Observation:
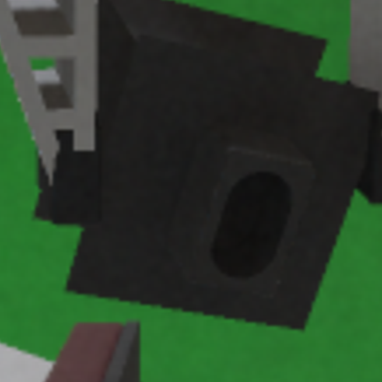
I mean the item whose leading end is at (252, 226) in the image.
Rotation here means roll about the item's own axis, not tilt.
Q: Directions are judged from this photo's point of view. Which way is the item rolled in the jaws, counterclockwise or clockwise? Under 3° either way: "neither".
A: Clockwise
